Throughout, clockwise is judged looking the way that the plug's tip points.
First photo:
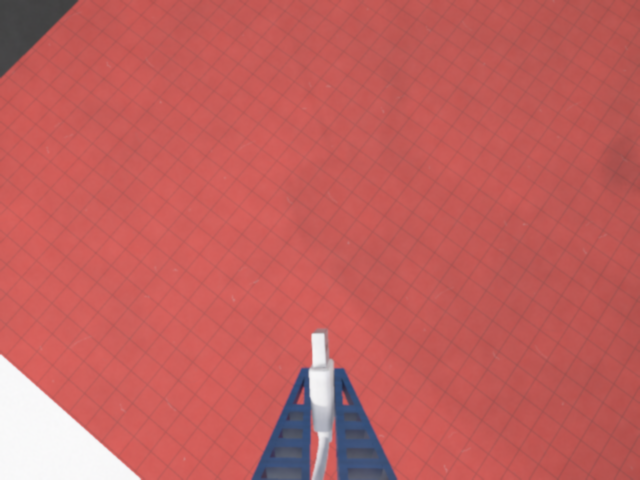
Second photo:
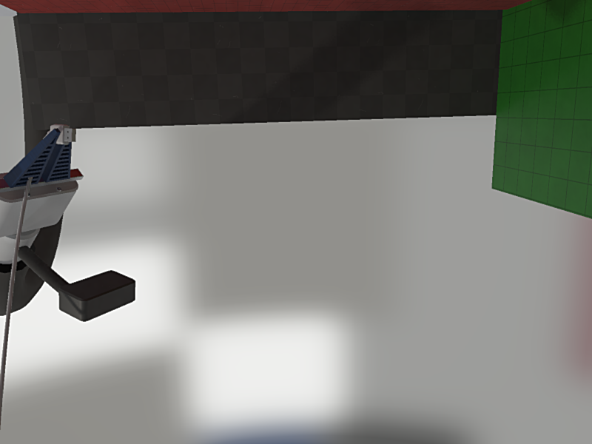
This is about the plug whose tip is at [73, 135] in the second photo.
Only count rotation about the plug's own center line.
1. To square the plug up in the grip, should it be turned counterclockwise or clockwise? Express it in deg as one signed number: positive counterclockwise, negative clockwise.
-9

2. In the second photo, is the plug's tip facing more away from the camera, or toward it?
Toward

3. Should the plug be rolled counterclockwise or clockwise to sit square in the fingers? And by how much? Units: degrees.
Clockwise, 9°
